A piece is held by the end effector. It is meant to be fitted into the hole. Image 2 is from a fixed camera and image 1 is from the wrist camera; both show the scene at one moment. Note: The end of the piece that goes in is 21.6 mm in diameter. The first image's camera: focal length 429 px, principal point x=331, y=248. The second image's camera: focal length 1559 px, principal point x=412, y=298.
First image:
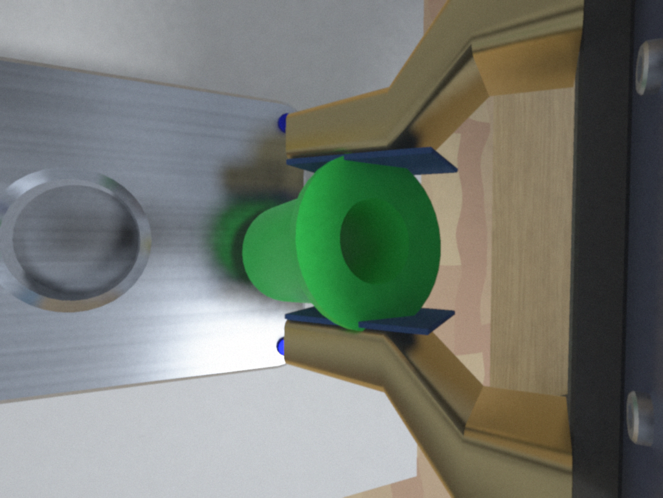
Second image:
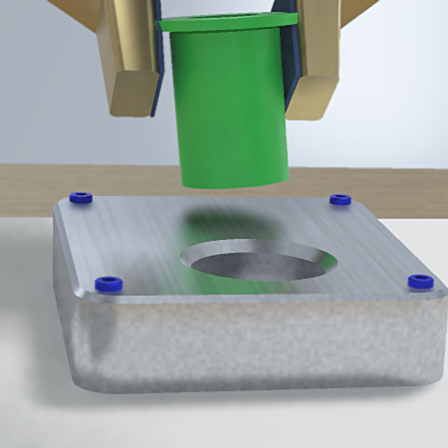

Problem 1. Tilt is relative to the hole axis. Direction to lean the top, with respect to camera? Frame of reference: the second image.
Toward the camera.
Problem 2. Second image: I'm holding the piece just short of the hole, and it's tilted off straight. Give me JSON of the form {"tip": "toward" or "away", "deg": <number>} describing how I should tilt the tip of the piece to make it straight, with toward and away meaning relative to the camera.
{"tip": "away", "deg": 4}
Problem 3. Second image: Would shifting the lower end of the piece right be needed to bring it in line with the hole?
yes
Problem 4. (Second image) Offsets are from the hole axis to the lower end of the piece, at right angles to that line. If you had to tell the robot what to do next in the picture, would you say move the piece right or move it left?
I'd say move it right.
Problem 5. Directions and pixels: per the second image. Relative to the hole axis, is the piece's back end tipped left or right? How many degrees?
left, 6 degrees
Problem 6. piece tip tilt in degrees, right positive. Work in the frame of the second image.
6
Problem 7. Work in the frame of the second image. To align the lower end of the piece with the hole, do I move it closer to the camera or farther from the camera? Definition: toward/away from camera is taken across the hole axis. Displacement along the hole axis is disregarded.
closer
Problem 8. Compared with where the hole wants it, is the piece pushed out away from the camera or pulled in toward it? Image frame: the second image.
Pushed out
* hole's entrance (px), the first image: x=73, y=240
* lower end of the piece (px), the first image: x=288, y=253
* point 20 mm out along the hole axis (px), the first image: x=59, y=241
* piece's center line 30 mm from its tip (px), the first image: x=366, y=242
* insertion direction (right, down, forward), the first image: [-0.44, -0.03, 0.90]
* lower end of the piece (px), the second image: x=235, y=180
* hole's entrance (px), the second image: x=259, y=259
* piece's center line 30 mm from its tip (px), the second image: x=224, y=29
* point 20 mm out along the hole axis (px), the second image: x=264, y=147
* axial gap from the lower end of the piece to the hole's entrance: 4.6 mm
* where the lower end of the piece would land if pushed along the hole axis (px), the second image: x=234, y=203
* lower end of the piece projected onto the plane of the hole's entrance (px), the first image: x=281, y=252
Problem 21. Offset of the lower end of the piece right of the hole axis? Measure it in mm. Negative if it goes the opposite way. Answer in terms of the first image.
42.3
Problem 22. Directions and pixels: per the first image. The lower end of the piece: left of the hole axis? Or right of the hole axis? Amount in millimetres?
right, 42.3 mm
